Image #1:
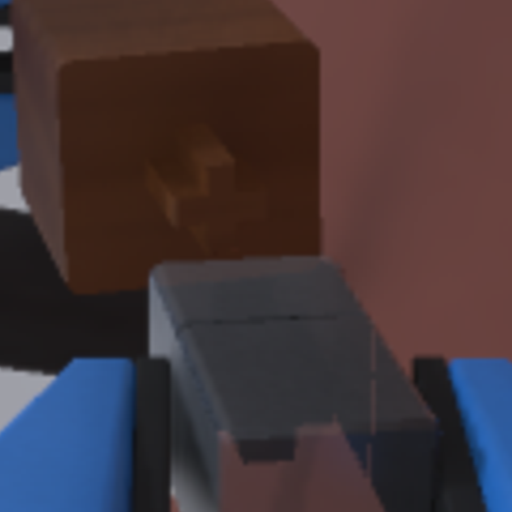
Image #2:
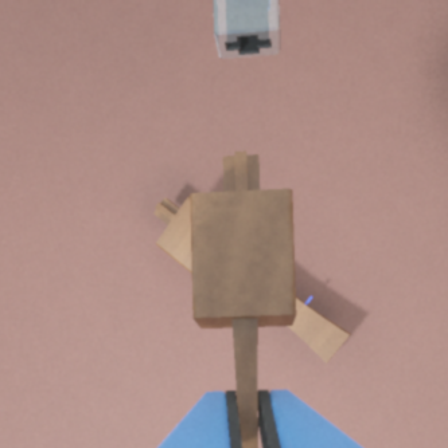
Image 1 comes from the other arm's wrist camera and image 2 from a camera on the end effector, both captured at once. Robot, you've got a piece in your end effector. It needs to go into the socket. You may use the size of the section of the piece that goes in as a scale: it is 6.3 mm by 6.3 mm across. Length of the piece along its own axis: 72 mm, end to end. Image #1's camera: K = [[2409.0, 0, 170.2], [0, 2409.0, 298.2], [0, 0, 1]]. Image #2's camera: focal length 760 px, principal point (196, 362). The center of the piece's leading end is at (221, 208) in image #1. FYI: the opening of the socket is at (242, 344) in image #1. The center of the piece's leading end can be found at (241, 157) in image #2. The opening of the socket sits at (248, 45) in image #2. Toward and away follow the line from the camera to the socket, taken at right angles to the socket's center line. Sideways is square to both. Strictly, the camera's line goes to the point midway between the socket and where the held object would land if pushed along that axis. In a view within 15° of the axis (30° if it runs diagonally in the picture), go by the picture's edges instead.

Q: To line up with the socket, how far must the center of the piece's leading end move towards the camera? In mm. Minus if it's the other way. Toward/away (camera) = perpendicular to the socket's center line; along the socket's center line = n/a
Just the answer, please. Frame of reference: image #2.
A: +2.1

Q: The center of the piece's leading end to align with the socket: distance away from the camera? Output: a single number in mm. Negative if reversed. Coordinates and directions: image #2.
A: -2.1

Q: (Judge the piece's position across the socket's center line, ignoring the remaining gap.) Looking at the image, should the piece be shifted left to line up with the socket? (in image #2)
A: No

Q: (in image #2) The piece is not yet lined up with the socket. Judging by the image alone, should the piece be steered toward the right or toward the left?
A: Toward the right

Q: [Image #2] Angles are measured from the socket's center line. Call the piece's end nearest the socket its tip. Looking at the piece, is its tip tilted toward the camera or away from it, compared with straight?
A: away

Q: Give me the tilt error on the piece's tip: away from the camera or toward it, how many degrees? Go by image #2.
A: Away from the camera, 3°
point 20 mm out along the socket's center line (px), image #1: (187, 230)
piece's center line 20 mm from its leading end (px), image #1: (157, 121)
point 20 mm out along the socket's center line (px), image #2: (251, 161)
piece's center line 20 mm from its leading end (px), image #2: (244, 270)
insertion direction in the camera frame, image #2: [-0.03, -1.00, 0.00]
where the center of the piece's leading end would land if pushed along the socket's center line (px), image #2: (237, 50)
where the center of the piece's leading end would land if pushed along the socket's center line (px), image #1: (276, 312)

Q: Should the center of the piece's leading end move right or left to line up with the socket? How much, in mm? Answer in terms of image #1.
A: 2.6 mm left

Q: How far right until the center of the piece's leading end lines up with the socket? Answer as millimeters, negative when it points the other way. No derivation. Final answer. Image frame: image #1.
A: -2.6
